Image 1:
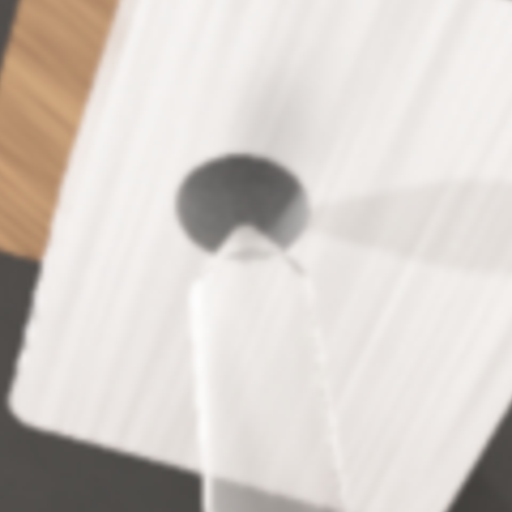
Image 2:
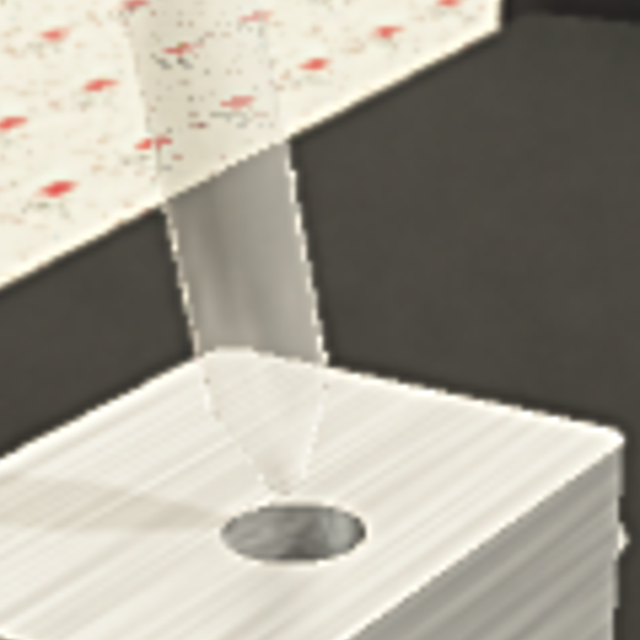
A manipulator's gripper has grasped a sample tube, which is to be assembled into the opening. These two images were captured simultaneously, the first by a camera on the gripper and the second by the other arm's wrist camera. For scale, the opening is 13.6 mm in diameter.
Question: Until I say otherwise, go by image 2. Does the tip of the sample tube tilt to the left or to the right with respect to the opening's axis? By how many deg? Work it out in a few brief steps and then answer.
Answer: Tip at [287, 489]
30 mm back along its center line: [224, 174]
If it were straight, that would be at [275, 164]
The difference has a component of 51.1 px to the left
At about 11.78 px/mm, that's 51.1 / 11.78 = 4.3 mm
Its rear end leans asin(4.3 / 30) = 8° that way, so its tip points to the right
So: right, 8°

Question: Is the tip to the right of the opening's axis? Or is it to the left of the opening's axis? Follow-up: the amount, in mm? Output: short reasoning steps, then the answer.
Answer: Tip at [287, 489], opening at [293, 532]
Gap along the axis ≈ 4.0 mm
Pushed straight in, it lands at [288, 529]
Its miss has a component of 4.9 px to the left
Scale that way ≈ 10.77 px/mm
Offset = 4.9 / 10.77 = 0.5 mm
So: left, 0.5 mm

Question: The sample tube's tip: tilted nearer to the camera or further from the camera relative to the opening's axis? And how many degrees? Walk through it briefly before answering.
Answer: If it were straight, the sample tube would be seen about 67° from end-on
It's seen about 64° from end-on
Its rear end leans 67 - 64 = 3° nearer to the camera, so its tip points further from the camera
So: further, 3°
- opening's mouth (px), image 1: [242, 209]
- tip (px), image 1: [246, 238]
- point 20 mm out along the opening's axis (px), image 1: [227, 342]
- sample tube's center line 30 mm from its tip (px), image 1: [268, 436]
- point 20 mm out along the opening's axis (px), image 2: [286, 325]
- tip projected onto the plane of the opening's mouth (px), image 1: [248, 213]

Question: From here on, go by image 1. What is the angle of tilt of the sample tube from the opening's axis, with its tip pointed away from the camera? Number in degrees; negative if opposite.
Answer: 5

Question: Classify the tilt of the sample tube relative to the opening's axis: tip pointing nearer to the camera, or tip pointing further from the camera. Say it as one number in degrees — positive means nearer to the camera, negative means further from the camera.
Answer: -5
